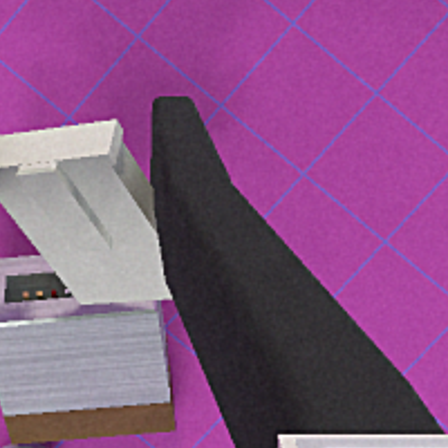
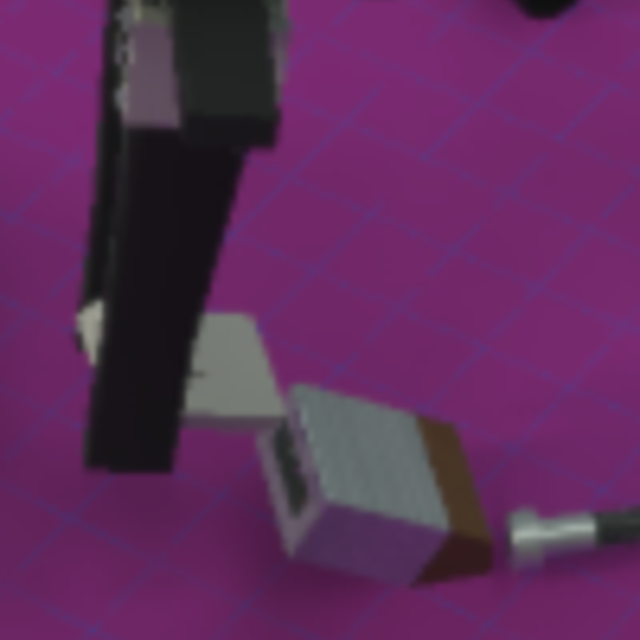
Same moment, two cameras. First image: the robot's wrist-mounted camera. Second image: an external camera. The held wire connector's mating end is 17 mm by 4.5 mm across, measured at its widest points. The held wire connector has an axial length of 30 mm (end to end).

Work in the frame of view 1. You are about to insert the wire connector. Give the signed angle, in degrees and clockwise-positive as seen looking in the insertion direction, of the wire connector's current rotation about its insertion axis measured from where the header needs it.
+14°
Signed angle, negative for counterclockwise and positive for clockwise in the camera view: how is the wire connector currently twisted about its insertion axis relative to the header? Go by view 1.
14°
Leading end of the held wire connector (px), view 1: (142, 287)
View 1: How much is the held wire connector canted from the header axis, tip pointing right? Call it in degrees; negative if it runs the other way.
18
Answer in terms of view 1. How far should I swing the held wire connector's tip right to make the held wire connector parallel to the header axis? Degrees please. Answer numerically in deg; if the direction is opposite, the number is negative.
-18
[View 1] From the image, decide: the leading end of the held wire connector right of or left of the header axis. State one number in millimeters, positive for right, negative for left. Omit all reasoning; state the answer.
10.0
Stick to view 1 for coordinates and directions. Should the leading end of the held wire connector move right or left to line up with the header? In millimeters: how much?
Left, 10.0 mm
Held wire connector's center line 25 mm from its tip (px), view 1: (59, 171)
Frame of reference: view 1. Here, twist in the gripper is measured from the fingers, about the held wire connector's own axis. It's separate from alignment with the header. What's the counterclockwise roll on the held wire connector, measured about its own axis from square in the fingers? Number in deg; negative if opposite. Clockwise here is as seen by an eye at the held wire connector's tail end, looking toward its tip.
-14
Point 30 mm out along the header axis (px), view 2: (110, 423)
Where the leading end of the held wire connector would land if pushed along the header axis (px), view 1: (147, 317)
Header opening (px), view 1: (66, 283)
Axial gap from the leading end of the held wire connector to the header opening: 6.4 mm
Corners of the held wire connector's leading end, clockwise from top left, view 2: (235, 330), (253, 315), (288, 417), (269, 432)
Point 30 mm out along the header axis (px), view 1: (32, 129)
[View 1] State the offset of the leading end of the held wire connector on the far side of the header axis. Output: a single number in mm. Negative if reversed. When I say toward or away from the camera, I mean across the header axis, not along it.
-8.4
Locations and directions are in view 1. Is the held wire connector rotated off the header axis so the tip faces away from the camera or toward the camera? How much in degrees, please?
0°
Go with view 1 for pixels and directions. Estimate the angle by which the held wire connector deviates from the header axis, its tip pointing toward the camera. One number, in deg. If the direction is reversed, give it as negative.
0
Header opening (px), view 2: (290, 468)
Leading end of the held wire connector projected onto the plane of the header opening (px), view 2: (298, 383)
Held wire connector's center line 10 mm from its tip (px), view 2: (210, 371)
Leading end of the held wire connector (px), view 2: (261, 373)
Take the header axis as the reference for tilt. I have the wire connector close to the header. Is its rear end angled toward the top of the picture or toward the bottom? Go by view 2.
Bottom
